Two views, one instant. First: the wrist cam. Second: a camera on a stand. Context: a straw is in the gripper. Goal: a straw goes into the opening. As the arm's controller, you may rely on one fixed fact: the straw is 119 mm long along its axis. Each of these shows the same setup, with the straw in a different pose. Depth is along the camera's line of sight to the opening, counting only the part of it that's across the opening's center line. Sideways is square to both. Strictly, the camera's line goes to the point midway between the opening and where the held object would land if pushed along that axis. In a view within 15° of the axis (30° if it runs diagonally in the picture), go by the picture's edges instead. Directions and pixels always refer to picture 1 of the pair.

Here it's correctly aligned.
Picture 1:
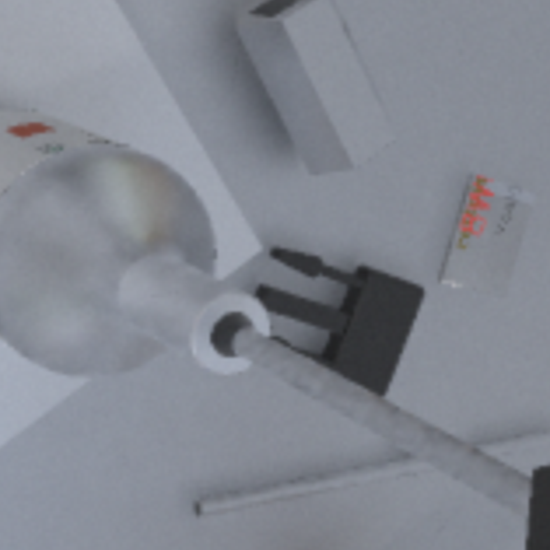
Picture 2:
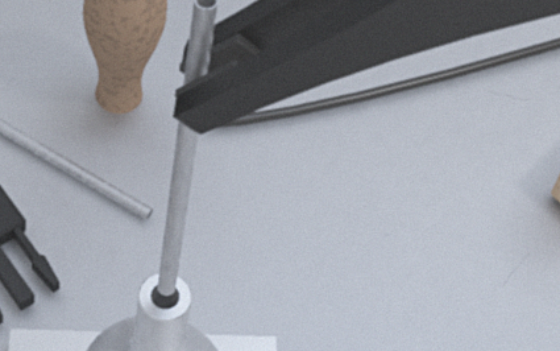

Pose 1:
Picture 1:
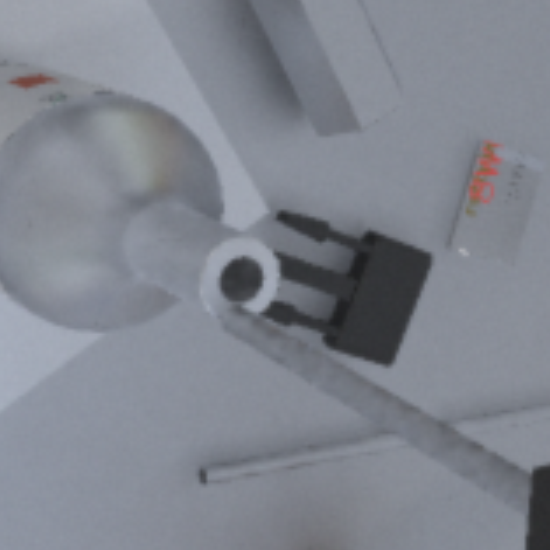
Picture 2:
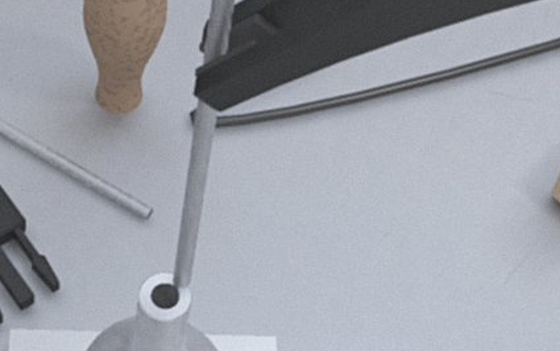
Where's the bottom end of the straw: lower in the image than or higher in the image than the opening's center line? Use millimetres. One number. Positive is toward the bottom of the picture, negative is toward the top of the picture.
6.1
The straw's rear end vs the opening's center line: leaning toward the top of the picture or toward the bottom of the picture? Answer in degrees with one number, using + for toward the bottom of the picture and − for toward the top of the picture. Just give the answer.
2
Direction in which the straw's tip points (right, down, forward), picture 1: [-0.64, -0.24, 0.73]
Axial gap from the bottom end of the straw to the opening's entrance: 0.3 mm

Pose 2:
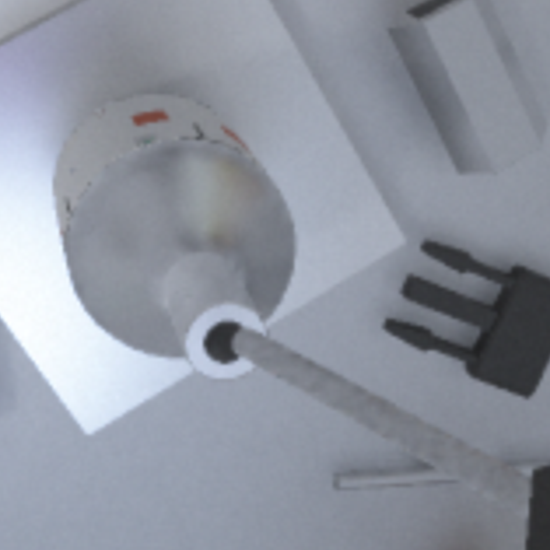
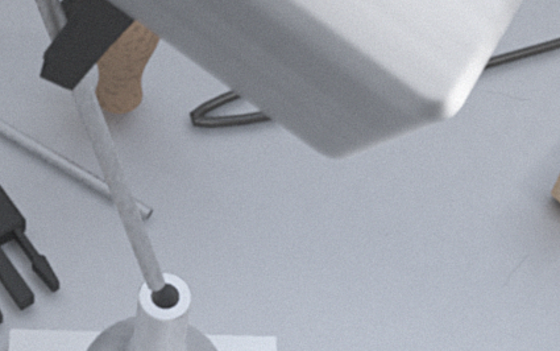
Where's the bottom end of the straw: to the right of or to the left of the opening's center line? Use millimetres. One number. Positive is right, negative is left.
2.9
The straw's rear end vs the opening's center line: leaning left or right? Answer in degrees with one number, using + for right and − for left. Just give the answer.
17
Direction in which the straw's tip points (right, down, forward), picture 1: [-0.63, -0.19, 0.75]
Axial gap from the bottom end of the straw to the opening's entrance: 12.8 mm

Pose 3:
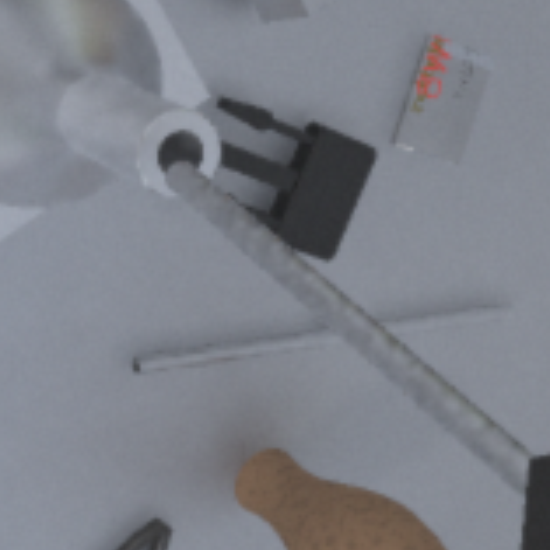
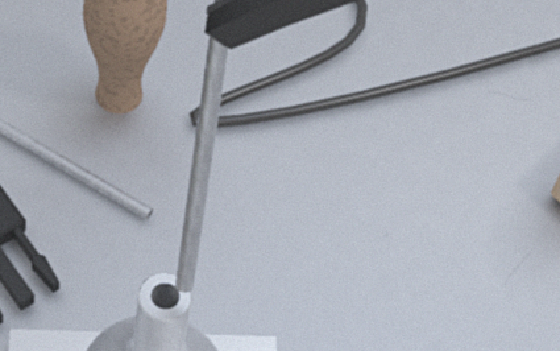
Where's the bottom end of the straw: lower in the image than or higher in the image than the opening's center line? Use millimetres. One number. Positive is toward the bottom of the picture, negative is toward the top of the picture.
2.9
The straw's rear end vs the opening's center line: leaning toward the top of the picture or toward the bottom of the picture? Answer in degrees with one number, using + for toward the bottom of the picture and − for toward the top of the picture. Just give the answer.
10
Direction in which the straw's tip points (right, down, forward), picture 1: [-0.69, -0.49, 0.54]
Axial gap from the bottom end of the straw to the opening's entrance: 9.0 mm

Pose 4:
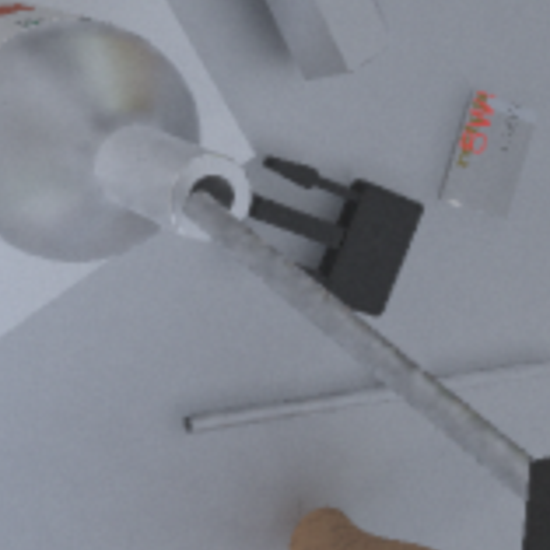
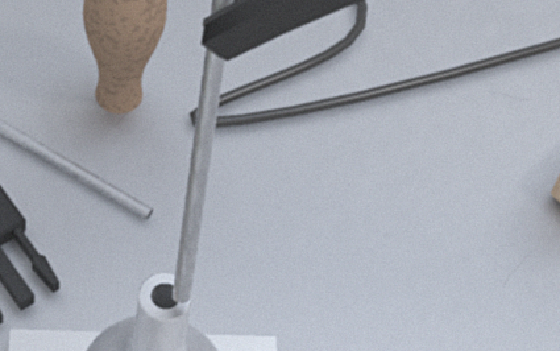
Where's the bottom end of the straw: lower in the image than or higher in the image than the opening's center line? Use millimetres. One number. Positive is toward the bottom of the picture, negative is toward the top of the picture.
1.9
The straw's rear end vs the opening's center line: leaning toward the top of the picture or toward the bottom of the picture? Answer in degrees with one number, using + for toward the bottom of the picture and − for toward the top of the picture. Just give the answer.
10
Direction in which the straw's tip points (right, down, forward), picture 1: [-0.68, -0.44, 0.59]
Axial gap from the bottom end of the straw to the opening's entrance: 5.1 mm
